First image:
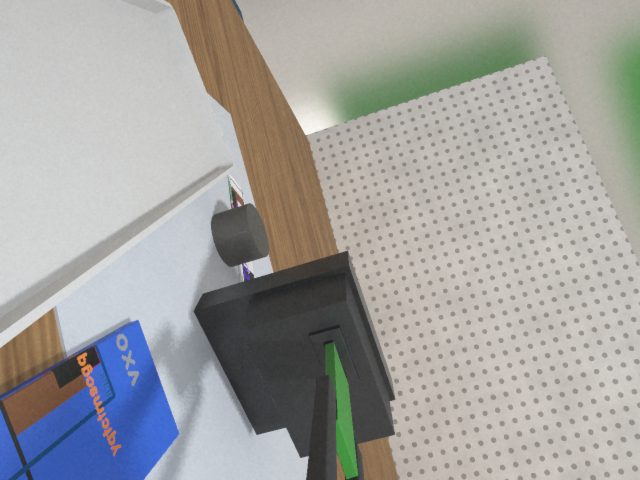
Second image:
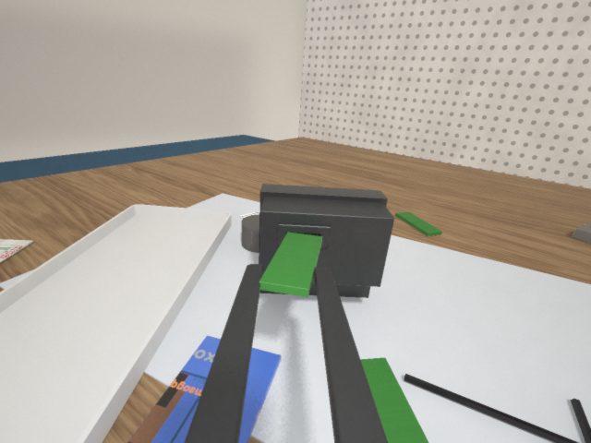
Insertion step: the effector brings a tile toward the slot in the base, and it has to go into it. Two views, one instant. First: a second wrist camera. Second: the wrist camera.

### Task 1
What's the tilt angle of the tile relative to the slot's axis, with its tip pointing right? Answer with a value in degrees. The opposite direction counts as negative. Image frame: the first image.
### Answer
-1
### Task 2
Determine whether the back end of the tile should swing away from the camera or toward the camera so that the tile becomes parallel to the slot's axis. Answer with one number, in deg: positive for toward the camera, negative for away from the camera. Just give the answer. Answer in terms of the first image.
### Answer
-12
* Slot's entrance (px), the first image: [335, 360]
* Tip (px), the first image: [336, 364]
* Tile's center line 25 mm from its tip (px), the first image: [338, 394]
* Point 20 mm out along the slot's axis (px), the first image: [335, 392]
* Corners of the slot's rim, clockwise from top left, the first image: [323, 342], [332, 340], [346, 377], [337, 379]
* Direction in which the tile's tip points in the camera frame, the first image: [-0.02, -0.18, 0.98]
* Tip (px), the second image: [304, 237]
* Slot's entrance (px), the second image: [303, 236]
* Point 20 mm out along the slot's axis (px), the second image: [305, 254]
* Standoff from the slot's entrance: 2 mm
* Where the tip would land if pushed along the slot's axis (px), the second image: [304, 235]
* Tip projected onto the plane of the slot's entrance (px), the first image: [336, 361]
